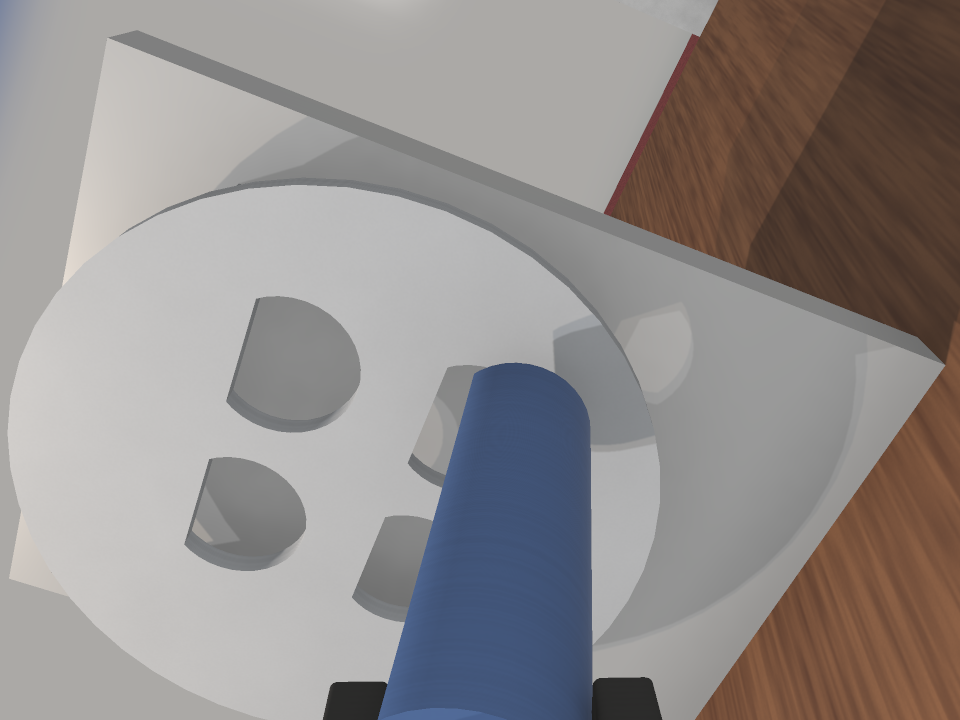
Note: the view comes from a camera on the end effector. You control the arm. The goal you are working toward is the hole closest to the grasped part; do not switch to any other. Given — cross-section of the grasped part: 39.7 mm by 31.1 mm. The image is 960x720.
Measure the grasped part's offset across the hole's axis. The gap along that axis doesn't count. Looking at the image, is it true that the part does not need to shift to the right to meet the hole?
Yes
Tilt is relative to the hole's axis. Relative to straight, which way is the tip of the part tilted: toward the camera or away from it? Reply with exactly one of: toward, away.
away
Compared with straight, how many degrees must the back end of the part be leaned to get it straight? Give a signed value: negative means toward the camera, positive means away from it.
+2°
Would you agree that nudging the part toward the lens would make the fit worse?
Yes
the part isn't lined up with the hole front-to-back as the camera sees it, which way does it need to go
back, away from the camera
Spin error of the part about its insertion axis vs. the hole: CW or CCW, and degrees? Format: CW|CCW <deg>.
CCW 22
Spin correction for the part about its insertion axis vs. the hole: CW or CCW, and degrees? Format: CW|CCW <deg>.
CW 22
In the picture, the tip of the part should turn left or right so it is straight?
left
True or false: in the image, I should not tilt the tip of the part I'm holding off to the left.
False
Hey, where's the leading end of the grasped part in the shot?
[516, 429]
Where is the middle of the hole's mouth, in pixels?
[468, 431]
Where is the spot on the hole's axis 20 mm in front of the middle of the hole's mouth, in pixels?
[465, 469]
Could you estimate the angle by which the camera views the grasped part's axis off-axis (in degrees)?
29 degrees
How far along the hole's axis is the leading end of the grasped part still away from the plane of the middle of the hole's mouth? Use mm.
11 mm
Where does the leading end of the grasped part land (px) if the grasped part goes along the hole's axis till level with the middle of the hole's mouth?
[516, 409]
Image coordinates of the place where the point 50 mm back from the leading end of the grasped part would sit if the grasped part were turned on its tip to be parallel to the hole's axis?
[518, 546]
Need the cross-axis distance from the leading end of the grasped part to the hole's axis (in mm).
15 mm
